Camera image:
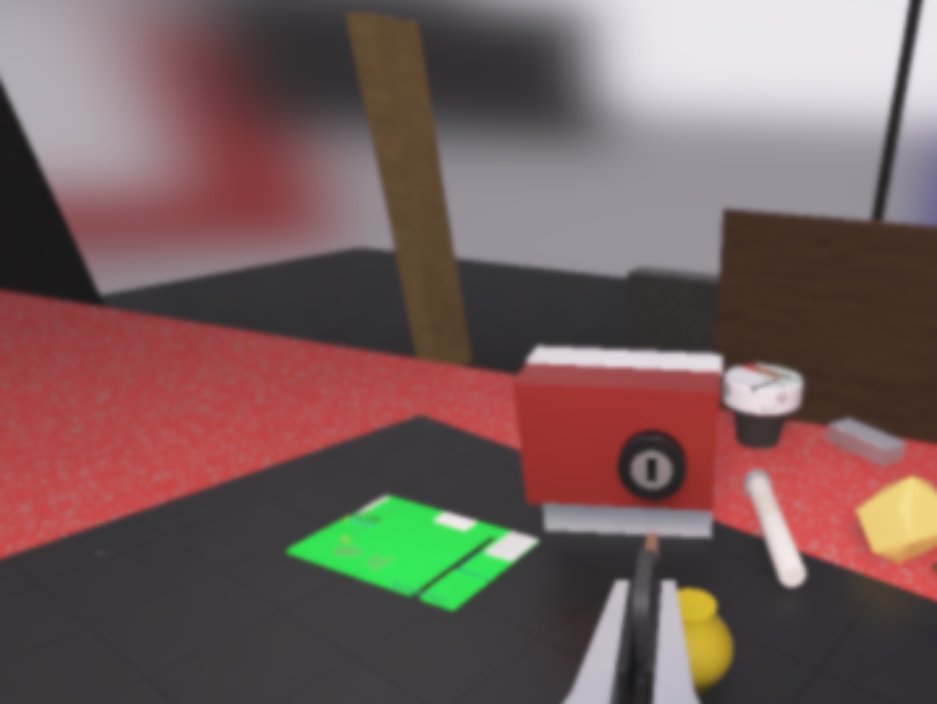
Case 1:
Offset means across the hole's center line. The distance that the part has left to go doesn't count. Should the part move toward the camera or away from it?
away
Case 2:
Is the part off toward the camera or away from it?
toward
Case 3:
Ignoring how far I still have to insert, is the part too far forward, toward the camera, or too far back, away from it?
It's too far forward.
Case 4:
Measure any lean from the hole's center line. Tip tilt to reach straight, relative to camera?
3° away from the camera.
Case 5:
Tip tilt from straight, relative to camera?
3° toward the camera.
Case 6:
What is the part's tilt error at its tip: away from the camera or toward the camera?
The tip is off by 3° toward the camera.
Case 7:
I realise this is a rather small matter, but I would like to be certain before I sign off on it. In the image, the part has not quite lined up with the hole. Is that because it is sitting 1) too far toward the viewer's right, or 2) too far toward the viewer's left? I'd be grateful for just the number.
1
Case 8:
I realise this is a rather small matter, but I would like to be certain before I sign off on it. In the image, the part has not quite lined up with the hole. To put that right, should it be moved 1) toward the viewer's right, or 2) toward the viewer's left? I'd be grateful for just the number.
2
